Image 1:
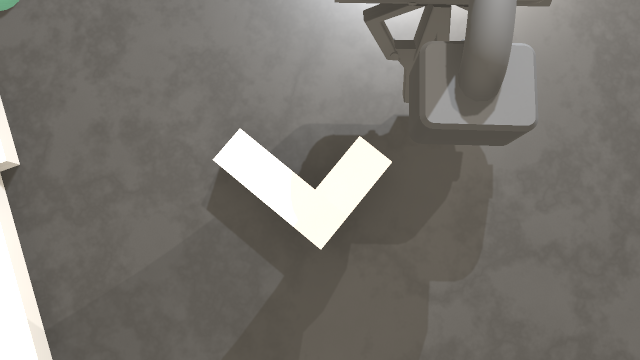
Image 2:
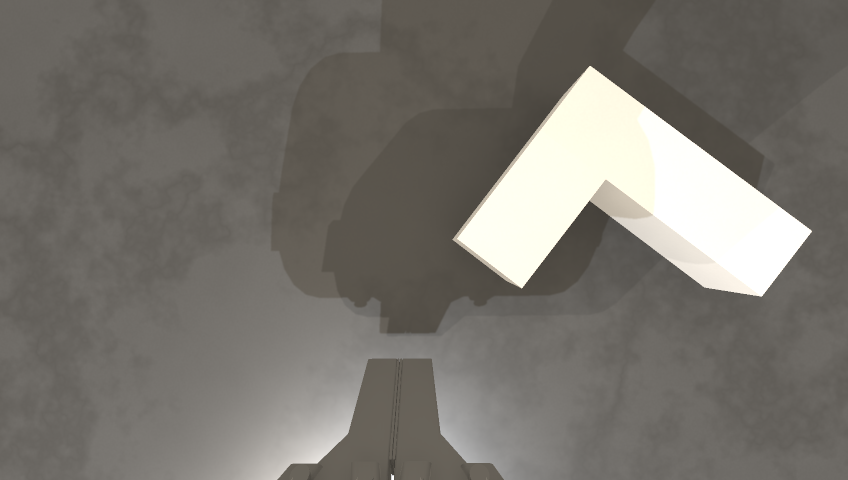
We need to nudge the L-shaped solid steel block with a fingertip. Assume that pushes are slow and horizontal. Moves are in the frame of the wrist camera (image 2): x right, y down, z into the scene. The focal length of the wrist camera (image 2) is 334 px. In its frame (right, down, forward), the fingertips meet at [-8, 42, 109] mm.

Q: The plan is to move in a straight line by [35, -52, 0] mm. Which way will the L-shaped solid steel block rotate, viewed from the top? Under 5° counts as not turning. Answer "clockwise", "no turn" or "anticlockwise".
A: clockwise
